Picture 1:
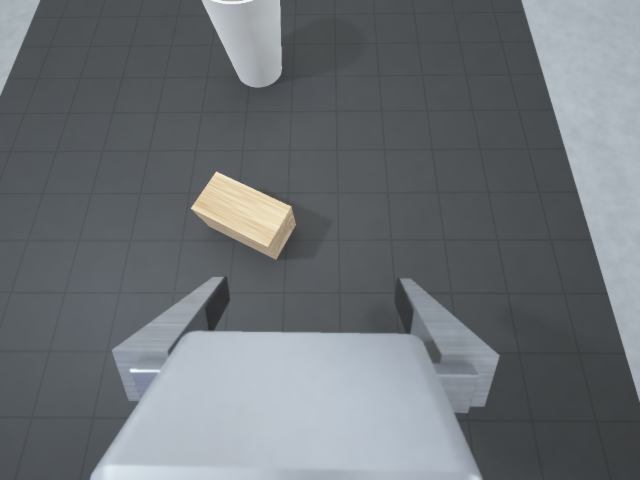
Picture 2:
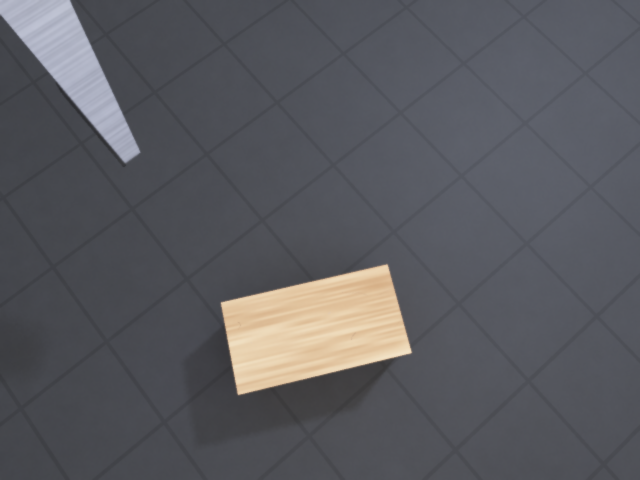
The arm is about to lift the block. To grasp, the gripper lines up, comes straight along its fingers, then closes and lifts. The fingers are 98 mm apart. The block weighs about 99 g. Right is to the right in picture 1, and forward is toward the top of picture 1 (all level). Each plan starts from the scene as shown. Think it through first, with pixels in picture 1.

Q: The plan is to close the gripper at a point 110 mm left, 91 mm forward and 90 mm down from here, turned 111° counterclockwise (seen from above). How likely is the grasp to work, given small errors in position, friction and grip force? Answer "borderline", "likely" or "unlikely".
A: Open fingertips: [192, 168] and [216, 254]
Their height above the table: 30 mm
Way in: clear.
The fingers overlap it by 29 mm from their tips.
They meet a corner or a slope.
That's too steep for friction to hold.
Answer: unlikely

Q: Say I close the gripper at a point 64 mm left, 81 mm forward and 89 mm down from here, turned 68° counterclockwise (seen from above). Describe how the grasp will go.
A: Open fingertips: [226, 264] and [272, 176]
Their height above the table: 31 mm
Way in: clear.
The fingers overlap it by 28 mm from their tips.
Width at the pads: 44 mm
Once gripped, the pads press on it head-on.
Weight: about 99 g
Center of mass: [247, 217]
The pads can hold that.
Answer: It's held firmly, and lifts cleanly.

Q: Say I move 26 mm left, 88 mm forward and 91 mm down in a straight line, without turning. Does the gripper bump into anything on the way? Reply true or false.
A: Path of the gripper's tip: [311, 289] to [289, 212]
Height above the table: 120 mm to 29 mm
After 98 mm, a finger hits the block at [238, 232].
Answer: true

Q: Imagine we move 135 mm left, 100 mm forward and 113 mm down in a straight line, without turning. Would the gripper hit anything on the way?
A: Path of the gripper's tip: [311, 289] to [190, 211]
Height above the table: 120 mm to 7 mm
After 129 mm, a finger hits the block at [275, 233].
Answer: Yes.

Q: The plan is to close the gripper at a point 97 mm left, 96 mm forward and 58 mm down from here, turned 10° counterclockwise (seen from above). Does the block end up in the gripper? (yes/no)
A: Open fingertips: [148, 198] and [259, 181]
Their height above the table: 63 mm
Way in: clear.
Between the pads: nothing. They close 14 mm short of it.
Answer: no

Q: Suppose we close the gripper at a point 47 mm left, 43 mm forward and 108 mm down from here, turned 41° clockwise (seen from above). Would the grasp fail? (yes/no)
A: Open fingertips: [234, 230] and [305, 294]
Their height above the table: 12 mm
Way in: a finger hits the block at [216, 223].
Answer: yes

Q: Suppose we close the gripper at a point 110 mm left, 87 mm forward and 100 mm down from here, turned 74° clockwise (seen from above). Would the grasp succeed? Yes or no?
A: Open fingertips: [200, 175] and [213, 263]
Their height above the table: 21 mm
Way in: clear.
The fingers overlap it by 17 mm from their tips.
They meet a corner or a slope.
That's too steep for friction to hold.
Answer: No

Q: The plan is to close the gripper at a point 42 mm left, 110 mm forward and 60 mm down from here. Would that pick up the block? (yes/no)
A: Open fingertips: [214, 175] and [323, 176]
Their height above the table: 60 mm
Way in: clear.
Between the pads: nothing. They close 11 mm short of it.
Answer: no
